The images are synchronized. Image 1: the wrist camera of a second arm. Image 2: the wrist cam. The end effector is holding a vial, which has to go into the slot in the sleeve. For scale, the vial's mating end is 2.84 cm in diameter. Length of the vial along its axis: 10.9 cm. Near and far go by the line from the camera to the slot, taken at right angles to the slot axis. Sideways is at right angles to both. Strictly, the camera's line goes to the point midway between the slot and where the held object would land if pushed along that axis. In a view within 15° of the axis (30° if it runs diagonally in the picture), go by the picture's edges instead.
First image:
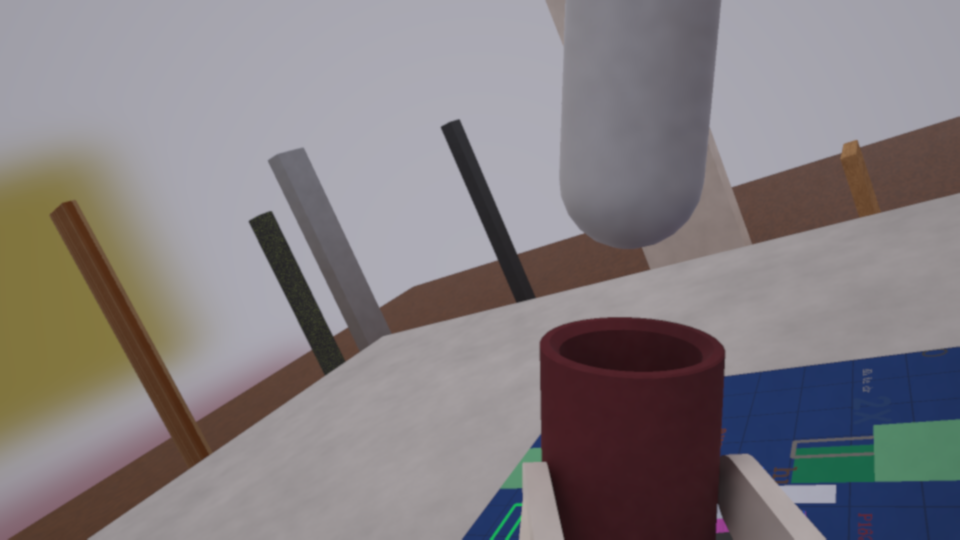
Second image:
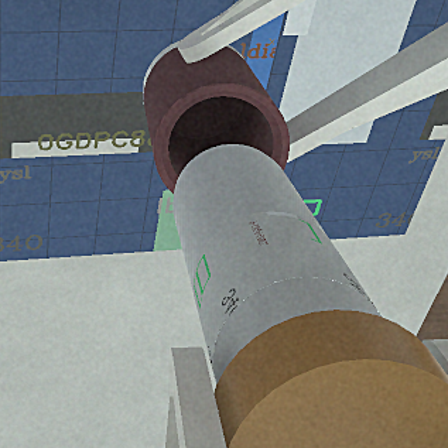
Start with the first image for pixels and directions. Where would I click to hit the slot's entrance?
(629,342)
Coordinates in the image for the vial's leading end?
(625,246)
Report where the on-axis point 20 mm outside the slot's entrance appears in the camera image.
(630,248)
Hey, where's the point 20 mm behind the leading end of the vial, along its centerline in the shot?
(631,148)
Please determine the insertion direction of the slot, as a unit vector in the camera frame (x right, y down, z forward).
[0.04, 0.98, 0.21]
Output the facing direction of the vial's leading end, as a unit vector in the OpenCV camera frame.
[0.00, 0.97, 0.24]
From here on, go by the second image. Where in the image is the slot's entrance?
(222,149)
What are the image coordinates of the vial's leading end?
(223,183)
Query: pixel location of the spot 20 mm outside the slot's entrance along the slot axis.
(233,177)
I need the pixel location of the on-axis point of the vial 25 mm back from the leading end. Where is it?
(240,222)
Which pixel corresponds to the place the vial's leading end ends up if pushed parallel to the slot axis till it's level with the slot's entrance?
(212,155)
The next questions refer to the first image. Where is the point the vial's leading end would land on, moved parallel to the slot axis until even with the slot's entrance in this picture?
(624,337)
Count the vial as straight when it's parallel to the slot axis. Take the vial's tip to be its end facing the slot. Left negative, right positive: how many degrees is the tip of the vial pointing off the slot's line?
-3°
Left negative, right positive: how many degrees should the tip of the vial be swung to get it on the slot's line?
3°
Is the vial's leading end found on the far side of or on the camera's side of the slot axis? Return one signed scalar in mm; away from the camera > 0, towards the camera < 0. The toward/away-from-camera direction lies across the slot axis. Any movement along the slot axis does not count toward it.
3
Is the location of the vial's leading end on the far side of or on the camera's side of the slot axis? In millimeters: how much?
3 mm to the far side
